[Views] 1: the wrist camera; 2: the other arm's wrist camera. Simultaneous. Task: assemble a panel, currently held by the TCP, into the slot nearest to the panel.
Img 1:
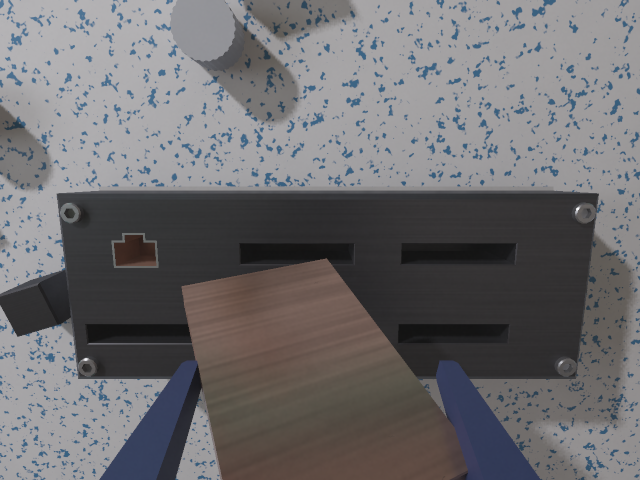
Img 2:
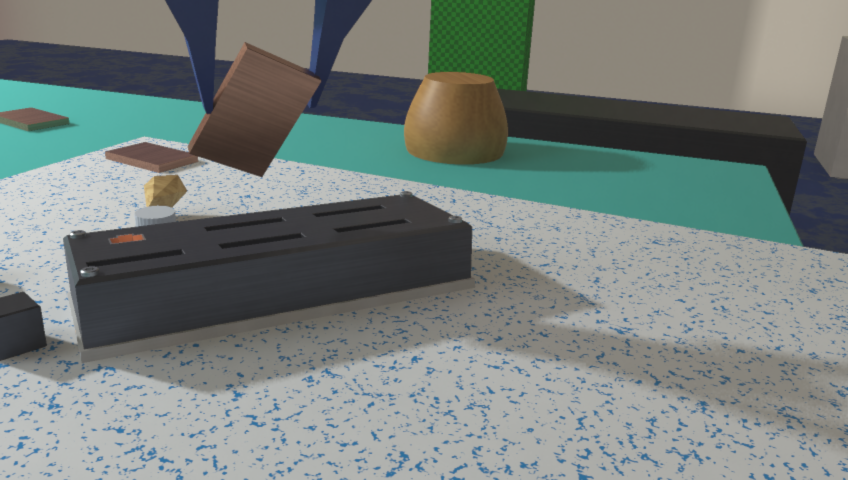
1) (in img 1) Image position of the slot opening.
(297, 254)

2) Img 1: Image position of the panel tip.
(259, 279)

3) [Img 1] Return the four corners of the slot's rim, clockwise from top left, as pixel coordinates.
(239, 244), (354, 244), (353, 264), (240, 264)

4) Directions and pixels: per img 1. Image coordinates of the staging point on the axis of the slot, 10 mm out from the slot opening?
(294, 261)

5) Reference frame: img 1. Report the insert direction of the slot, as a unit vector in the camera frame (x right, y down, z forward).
[0.00, -0.17, 0.99]

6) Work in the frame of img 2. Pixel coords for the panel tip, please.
(225, 162)

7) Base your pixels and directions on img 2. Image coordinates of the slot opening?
(245, 224)

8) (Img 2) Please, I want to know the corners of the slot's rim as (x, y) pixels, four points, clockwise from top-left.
(204, 227), (281, 217), (286, 220), (207, 231)

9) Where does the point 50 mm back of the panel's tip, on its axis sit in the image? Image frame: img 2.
(284, 62)

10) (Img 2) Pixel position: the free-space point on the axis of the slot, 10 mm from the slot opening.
(244, 201)

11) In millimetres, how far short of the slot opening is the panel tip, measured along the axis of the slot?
27.1 mm

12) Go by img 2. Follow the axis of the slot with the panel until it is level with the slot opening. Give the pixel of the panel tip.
(230, 226)

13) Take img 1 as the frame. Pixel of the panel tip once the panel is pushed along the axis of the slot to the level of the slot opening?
(274, 254)

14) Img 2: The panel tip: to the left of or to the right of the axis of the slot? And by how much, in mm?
left, 6.5 mm

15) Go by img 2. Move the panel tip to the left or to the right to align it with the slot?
right

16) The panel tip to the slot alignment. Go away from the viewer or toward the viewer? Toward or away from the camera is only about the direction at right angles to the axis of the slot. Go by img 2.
away

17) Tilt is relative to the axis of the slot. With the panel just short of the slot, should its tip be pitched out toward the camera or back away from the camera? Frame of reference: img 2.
Out toward the camera

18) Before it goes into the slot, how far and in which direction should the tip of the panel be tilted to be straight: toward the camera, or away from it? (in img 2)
19° toward the camera

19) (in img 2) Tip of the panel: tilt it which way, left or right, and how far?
29° to the right
